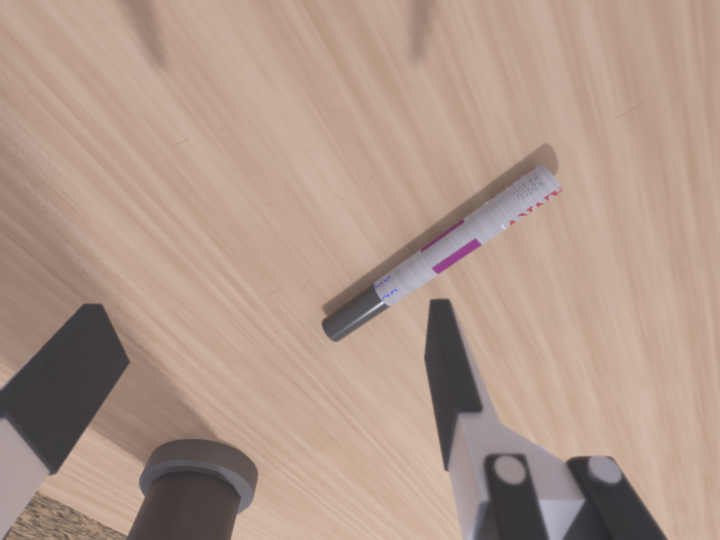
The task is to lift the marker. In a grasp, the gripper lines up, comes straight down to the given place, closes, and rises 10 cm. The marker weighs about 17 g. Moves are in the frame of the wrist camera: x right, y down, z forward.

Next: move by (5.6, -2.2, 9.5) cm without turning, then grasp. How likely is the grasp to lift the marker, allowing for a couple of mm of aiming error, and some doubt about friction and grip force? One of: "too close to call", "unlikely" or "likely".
likely
